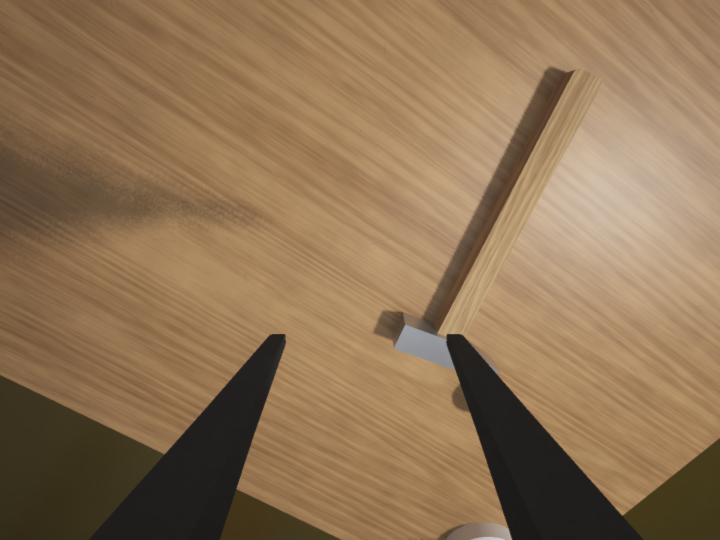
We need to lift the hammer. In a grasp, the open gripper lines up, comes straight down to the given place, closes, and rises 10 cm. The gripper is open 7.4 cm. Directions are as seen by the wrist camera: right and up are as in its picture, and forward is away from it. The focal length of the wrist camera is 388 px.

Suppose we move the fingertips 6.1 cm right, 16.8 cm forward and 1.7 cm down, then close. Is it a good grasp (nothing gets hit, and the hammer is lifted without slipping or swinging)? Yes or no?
Yes
